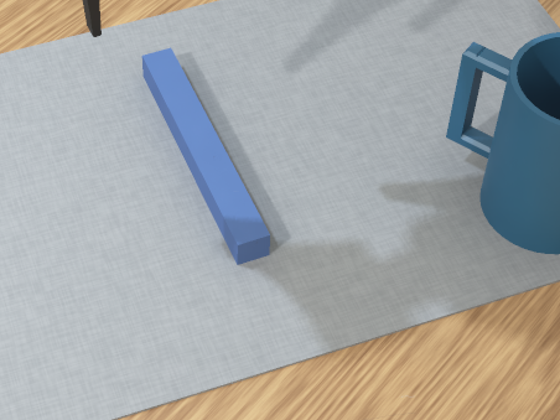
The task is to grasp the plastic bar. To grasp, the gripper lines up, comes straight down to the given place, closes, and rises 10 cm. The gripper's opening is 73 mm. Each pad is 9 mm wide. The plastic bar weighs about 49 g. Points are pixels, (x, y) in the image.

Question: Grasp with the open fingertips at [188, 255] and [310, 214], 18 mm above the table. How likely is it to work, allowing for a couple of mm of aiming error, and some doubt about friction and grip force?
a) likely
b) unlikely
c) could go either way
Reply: c
